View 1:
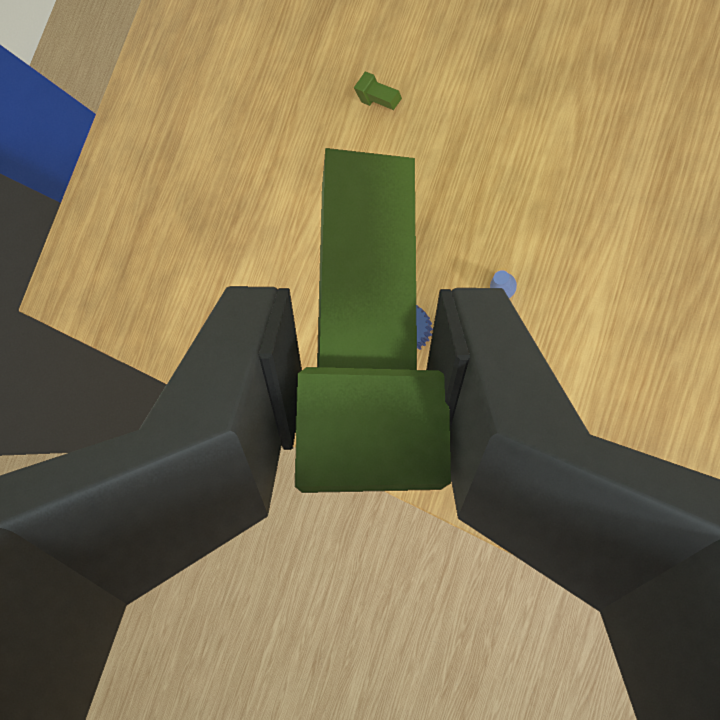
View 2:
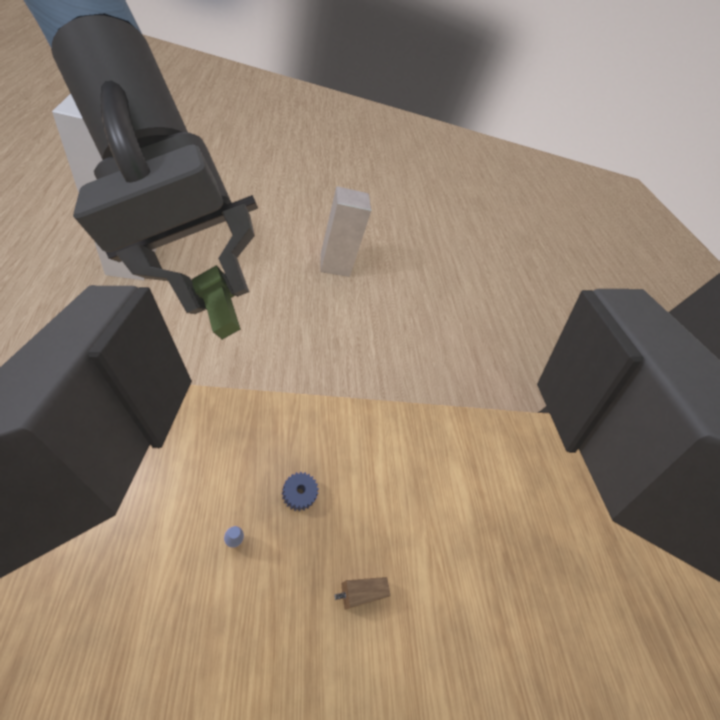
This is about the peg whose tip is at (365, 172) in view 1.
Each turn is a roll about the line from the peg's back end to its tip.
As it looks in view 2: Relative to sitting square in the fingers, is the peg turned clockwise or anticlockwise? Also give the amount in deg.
9° anticlockwise
